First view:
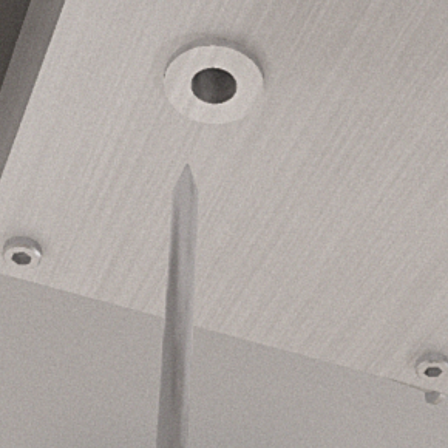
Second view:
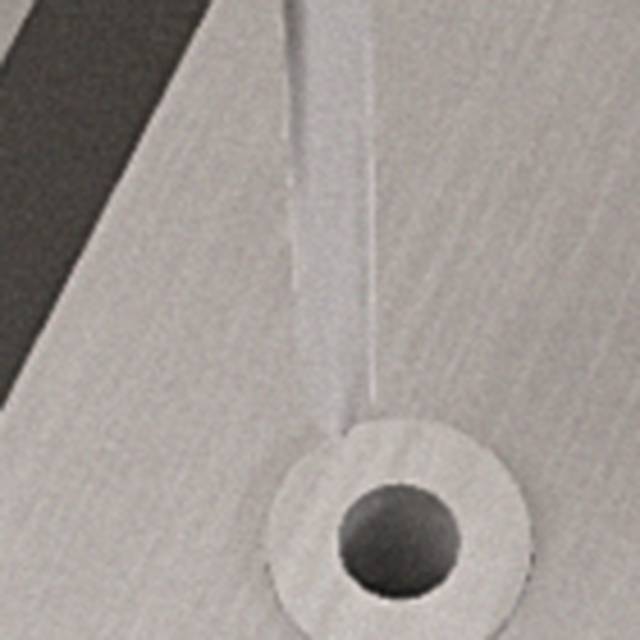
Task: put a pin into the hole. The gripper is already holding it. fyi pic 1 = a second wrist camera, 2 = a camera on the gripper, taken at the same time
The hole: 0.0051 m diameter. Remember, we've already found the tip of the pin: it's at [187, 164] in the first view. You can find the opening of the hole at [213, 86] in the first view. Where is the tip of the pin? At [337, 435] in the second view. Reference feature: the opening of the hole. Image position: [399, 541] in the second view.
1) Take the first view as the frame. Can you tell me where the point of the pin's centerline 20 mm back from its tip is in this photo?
[178, 315]
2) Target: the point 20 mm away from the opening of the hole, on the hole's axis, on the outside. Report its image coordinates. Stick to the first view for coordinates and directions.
[208, 222]
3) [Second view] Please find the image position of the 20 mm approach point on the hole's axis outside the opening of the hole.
[402, 350]
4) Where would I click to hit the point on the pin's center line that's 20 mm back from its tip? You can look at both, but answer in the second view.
[332, 214]
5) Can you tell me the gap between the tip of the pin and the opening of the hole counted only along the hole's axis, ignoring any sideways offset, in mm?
12
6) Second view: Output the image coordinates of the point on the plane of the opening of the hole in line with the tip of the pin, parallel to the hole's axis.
[339, 543]
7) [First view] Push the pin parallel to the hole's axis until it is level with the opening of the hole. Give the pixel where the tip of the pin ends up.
[191, 86]
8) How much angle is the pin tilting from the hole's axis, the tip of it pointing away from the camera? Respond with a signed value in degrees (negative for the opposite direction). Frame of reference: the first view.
0
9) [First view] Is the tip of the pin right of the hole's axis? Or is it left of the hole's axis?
Left
